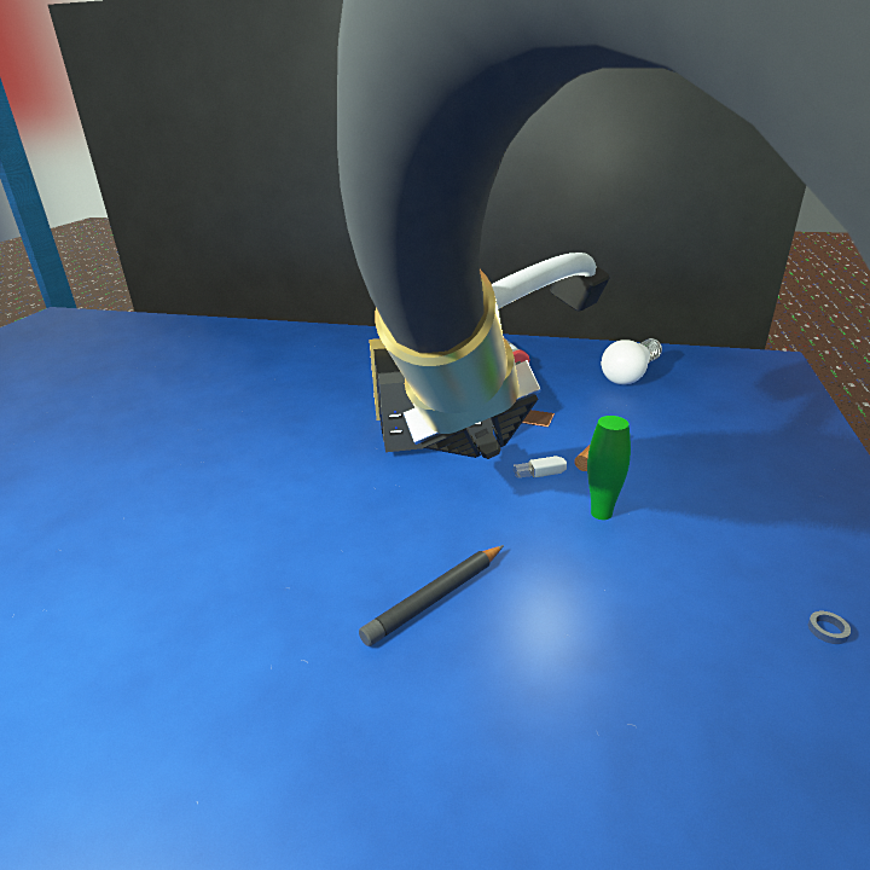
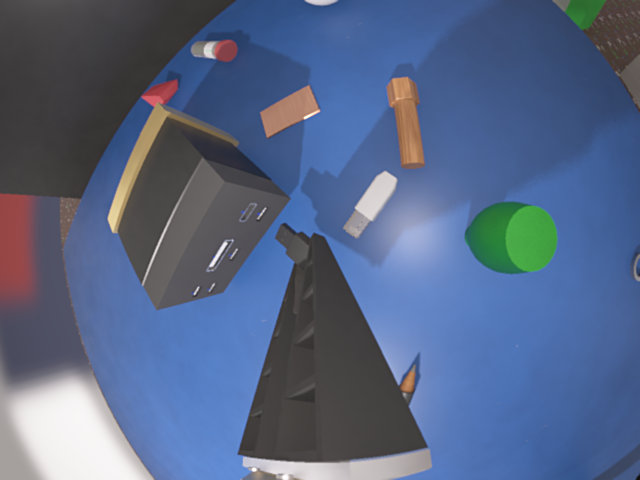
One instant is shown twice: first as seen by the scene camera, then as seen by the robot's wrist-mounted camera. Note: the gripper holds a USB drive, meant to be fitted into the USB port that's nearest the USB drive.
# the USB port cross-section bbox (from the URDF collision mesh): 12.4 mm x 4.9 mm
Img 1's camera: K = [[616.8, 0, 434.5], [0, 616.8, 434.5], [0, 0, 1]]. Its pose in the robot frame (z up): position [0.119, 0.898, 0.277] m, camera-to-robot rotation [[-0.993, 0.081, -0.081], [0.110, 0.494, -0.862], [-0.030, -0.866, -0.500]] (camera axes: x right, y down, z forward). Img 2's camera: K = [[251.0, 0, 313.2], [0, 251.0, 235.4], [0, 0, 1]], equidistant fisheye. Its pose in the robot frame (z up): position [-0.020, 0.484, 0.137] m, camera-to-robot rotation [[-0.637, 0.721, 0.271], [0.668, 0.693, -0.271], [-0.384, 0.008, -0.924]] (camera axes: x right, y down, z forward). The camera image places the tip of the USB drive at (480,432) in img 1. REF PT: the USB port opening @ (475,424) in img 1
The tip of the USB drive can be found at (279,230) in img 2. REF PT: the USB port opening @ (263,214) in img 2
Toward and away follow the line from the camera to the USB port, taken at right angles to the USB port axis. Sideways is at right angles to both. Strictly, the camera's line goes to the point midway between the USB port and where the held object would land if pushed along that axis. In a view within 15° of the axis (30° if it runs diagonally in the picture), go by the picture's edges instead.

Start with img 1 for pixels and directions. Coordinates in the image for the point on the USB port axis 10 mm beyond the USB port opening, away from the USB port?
(478,430)

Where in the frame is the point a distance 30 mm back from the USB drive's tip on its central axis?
(490,449)

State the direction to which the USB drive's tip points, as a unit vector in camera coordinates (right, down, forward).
[-0.21, -0.50, 0.84]

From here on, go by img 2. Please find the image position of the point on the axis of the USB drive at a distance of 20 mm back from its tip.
(302,250)

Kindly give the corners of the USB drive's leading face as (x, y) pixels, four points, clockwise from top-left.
(280,223), (285,222), (278,236), (274,238)

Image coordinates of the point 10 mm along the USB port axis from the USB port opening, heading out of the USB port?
(272,224)

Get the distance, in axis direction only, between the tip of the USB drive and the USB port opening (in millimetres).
17 mm

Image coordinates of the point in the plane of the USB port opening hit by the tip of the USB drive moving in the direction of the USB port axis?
(262,212)

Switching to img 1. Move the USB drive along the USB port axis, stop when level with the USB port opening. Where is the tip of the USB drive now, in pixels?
(477,423)

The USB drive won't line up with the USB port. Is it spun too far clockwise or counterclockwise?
It's spun 20° too far counterclockwise.

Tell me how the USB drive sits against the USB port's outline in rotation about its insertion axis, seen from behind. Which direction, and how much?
Counterclockwise, 20 degrees

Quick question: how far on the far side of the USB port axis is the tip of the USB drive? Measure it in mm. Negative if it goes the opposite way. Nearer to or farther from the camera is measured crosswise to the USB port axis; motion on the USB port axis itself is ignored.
-1

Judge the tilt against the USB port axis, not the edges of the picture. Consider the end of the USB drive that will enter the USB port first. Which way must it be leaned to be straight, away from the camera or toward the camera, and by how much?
Away from the camera, 2°

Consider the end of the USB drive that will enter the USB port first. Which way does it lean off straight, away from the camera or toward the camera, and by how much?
Toward the camera, 2°

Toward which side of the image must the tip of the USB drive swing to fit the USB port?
Right
